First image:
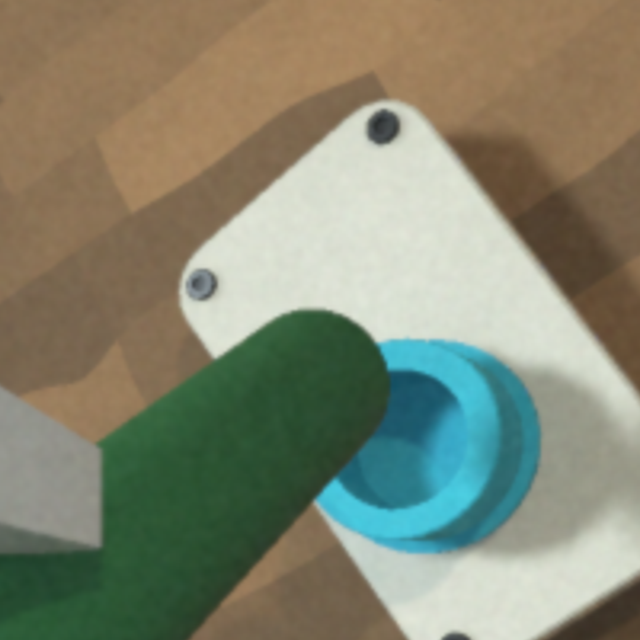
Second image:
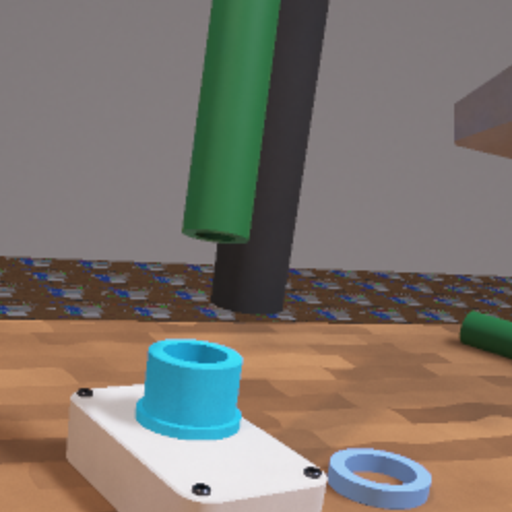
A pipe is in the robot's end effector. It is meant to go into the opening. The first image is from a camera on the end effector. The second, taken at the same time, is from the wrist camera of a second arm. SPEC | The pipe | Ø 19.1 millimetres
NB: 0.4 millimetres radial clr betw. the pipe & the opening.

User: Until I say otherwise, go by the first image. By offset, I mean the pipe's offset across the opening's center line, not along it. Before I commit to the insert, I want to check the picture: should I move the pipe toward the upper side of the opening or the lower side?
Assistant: Move it toward the lower side in the picture.
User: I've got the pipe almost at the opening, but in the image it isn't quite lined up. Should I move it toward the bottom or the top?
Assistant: bottom
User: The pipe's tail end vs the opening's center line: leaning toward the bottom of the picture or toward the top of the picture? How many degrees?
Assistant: 19° down
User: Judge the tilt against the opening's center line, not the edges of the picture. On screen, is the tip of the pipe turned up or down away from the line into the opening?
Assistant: up
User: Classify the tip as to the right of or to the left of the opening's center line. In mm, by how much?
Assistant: 1.8 mm left
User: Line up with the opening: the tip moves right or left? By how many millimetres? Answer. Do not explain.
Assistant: 1.8 mm right
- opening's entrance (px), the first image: (396, 440)
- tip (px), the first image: (311, 387)
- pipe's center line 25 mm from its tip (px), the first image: (247, 443)
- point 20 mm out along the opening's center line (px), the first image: (358, 430)
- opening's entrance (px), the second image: (195, 352)
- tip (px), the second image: (215, 236)
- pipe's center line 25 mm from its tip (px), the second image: (226, 148)
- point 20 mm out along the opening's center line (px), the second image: (203, 287)
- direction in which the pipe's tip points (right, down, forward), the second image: [-0.13, 0.99, 0.01]
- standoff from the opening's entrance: 35.8 mm
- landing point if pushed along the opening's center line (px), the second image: (200, 357)
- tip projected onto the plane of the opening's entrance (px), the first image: (384, 411)
